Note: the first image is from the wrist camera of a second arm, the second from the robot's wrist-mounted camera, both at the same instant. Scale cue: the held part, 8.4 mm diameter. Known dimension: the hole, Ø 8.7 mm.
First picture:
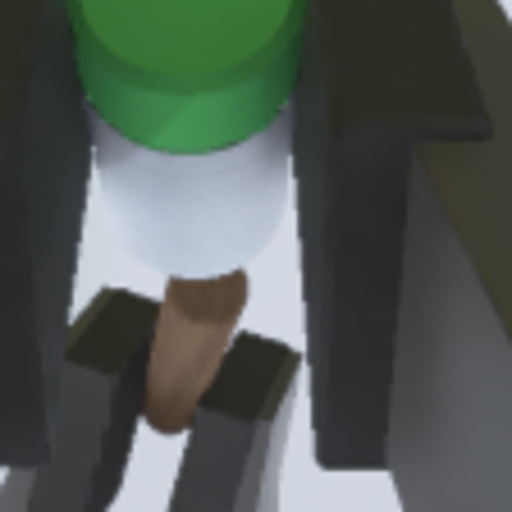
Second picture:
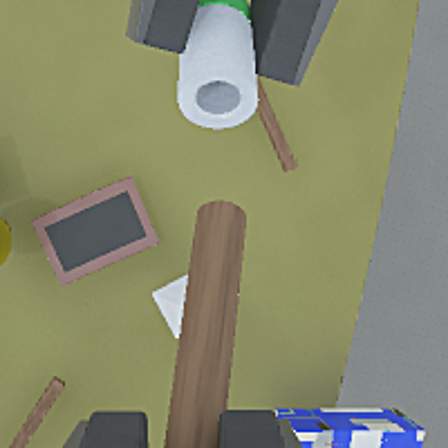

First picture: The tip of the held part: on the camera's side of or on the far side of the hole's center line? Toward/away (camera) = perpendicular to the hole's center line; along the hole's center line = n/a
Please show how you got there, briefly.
The first picture: tip at [208, 286], hole at [195, 192]
The second picture: tip at [222, 214], hole at [218, 100]
Let g be the gap along the axis, d the offset away from the first picture's camera, and s the offset to the right in the first picture
s ≈ 0.8 mm
In the first picture it looks 9.5 mm out along the axis: 0.41 g - 0.91 d + 0.01 s = 9.5
In the second picture it looks 19.5 mm out along the axis: 0.65 g + 0.69 d + 0.31 s = 19.5
Solving: g = 27.5 mm, d = 2.0 mm
Final answer: far side

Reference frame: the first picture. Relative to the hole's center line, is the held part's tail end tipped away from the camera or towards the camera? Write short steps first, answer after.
Tip at [208, 286]
50 mm back along its center line: [178, 378]
If it were straight, that would be at [212, 414]
The difference has a component of 36.2 px away from the camera
At about 7.14 px/mm, that's 36.2 / 7.14 = 5.1 mm
Its tail end leans asin(5.1 / 50) = 6° that way, so its tip points towards the camera
Final answer: away

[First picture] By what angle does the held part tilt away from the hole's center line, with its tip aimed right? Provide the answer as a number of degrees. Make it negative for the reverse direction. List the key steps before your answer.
Tip at [208, 286]
50 mm back along its center line: [178, 378]
If it were straight, that would be at [212, 414]
The difference has a component of 32.5 px left
At about 7.52 px/mm, that's 32.5 / 7.52 = 4.3 mm
Its tail end leans asin(4.3 / 50) = 5° that way, so its tip points right
Final answer: 5
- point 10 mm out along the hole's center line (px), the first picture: [197, 238]
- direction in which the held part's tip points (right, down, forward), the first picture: [0.09, -0.45, -0.89]
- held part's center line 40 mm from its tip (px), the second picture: [194, 437]
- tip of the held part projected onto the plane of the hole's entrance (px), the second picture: [218, 107]
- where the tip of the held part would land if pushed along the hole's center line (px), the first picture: [204, 172]

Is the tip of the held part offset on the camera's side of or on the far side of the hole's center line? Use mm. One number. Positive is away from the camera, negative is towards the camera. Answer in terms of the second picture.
2.0

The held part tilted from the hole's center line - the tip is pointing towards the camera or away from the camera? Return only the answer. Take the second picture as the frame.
towards

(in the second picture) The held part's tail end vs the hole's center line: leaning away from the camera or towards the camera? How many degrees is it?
away, 3 degrees
